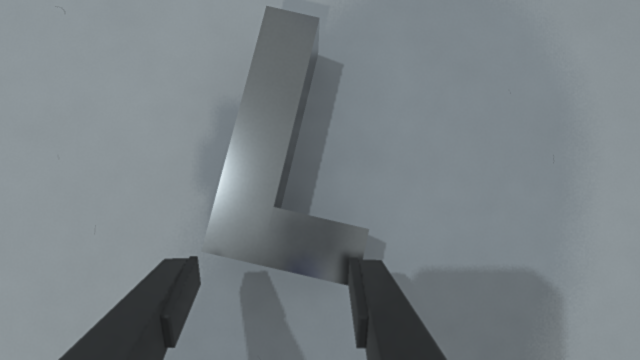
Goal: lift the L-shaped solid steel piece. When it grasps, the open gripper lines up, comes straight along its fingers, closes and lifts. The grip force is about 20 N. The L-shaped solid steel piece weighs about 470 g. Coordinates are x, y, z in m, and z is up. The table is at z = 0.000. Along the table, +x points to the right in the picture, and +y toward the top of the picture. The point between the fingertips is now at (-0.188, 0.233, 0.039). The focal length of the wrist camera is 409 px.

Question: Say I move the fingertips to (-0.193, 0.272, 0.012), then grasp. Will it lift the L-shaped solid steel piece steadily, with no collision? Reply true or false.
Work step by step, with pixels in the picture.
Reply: Open fingertips: (210, 152) and (327, 153)
Their height above the table: 0.012 m
Way in: clear.
The fingers overlap it by 0.022 m from their tips.
Width at the pads: 0.021 m
Once gripped, the pads press on it head-on.
Weight: about 470 g
Center of mass: (279, 167)
The pads can hold that.
Answer: true
